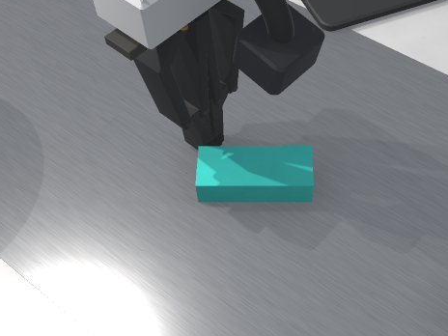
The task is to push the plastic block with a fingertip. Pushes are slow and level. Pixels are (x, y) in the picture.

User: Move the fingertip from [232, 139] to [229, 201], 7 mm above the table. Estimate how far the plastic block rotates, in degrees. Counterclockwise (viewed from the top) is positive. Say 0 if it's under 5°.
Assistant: 60
